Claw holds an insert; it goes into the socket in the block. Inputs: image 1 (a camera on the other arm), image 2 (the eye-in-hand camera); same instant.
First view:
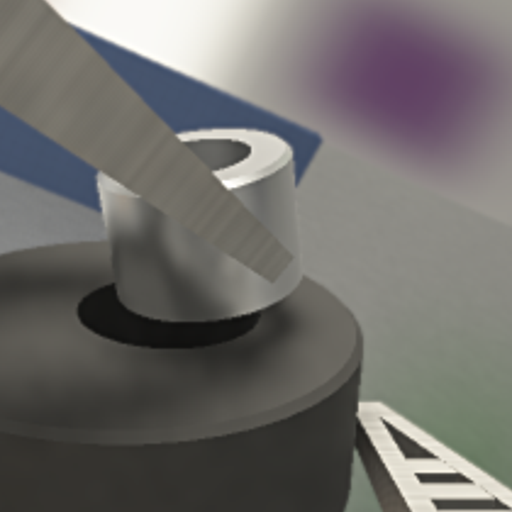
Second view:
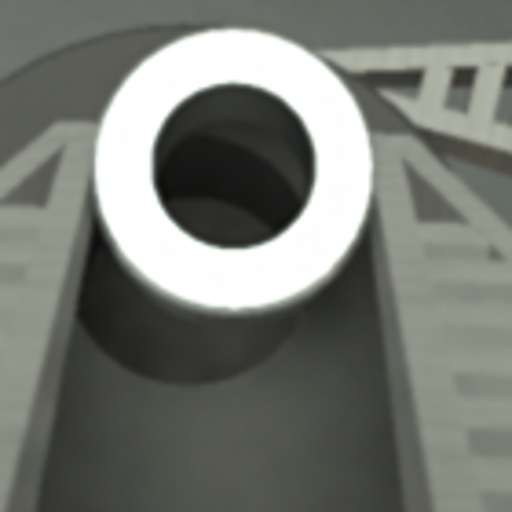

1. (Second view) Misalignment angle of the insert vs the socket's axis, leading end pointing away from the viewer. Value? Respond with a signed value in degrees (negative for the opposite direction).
10
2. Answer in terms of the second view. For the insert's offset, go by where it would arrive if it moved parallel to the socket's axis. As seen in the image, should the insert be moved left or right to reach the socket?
Left
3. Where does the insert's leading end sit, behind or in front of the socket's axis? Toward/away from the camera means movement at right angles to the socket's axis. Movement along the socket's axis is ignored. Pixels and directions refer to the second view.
Behind
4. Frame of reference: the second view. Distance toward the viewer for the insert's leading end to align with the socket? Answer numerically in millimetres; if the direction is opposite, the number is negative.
4.2
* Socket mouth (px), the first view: [168, 309]
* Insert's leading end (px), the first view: [208, 277]
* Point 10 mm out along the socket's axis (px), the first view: [169, 243]
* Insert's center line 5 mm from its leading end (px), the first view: [204, 244]
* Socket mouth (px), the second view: [190, 254]
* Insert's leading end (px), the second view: [230, 195]
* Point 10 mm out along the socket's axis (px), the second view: [188, 224]
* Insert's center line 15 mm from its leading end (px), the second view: [233, 168]
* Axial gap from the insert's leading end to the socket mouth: 5.8 mm
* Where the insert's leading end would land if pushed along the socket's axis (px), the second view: [230, 213]
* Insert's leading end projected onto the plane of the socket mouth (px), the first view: [207, 316]
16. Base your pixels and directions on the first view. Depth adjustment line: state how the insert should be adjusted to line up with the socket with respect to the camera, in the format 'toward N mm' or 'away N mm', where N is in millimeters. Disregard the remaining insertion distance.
away 2.1 mm
